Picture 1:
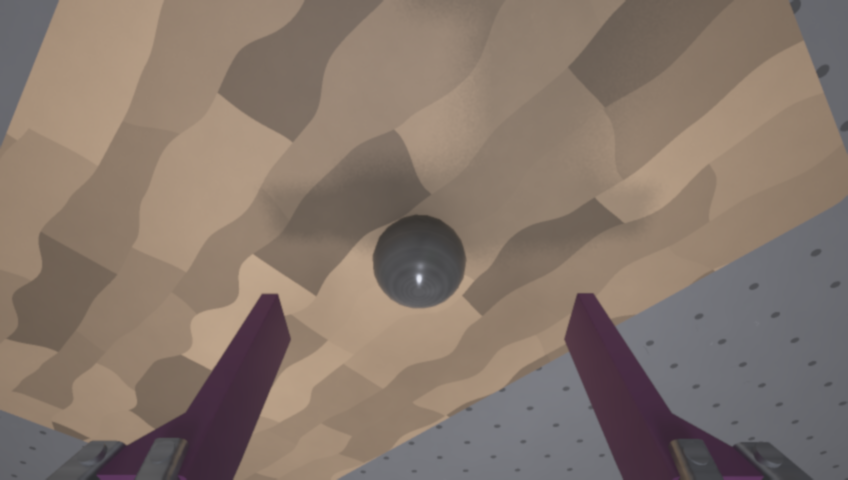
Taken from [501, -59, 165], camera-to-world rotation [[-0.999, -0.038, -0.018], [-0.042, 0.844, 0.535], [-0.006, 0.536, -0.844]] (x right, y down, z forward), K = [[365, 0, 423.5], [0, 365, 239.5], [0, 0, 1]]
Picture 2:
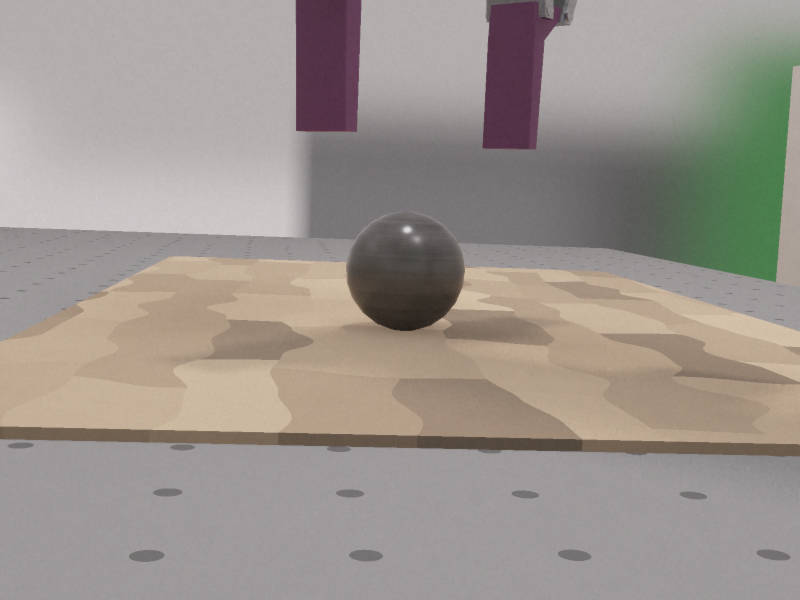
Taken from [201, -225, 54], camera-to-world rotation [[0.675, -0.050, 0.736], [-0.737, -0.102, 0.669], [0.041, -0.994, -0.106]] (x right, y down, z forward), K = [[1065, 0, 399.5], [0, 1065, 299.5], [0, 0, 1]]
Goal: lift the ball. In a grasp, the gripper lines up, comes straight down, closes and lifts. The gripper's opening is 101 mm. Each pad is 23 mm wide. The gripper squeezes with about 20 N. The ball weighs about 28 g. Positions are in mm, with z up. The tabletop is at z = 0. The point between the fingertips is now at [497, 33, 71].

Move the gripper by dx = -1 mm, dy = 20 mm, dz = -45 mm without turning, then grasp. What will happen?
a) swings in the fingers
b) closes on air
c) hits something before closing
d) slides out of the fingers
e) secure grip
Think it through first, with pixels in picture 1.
Open fingertips: [323, 283] and [530, 282]
Their height above the table: 26 mm
Way in: clear.
The fingers overlap it by 18 mm from their tips.
Width at the pads: 43 mm
Once gripped, the pads press on it about 10° from head-on.
Weight: about 28 g
Center of mass: [419, 261], 10 mm horizontally from the middle of where it's gripped
The pads can hold that.
Answer: e
